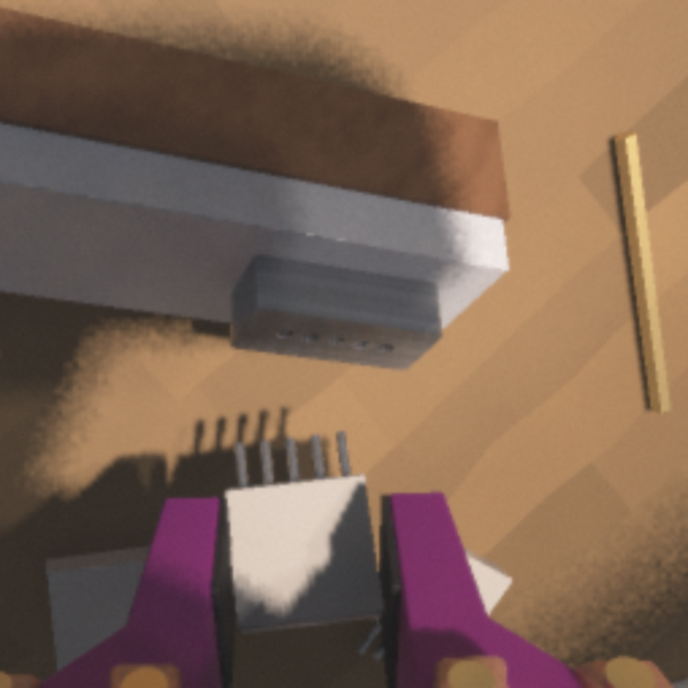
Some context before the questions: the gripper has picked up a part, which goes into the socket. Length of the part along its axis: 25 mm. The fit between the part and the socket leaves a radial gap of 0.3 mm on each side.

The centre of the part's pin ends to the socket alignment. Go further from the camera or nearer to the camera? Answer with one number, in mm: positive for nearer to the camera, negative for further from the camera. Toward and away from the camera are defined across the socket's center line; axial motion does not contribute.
9.8

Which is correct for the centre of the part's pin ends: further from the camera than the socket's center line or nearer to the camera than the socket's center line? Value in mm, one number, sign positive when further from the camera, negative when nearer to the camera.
9.8

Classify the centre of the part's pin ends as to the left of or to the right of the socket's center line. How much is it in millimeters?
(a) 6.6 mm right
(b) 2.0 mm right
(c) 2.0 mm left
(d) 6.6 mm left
d

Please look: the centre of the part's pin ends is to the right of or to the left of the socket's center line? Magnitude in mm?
6.6 mm left

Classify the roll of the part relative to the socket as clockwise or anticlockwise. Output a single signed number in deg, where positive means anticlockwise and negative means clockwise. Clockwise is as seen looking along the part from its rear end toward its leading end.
21

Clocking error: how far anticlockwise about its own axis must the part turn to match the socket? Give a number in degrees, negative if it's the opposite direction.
-21

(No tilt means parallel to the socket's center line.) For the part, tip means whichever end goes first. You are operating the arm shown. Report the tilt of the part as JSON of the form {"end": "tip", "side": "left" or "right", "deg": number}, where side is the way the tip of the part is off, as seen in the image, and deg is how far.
{"end": "tip", "side": "left", "deg": 5}

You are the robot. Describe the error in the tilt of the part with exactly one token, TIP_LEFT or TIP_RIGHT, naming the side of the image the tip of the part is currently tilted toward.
TIP_LEFT
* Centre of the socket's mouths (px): [336, 341]
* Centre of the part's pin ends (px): [289, 438]
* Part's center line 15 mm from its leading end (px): [302, 546]
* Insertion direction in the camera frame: [-0.02, -0.91, 0.40]
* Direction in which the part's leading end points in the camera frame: [-0.11, -0.92, 0.37]
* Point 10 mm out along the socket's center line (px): [339, 412]

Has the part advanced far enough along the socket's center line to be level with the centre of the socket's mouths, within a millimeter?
No
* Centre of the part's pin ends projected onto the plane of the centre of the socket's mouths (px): [288, 373]
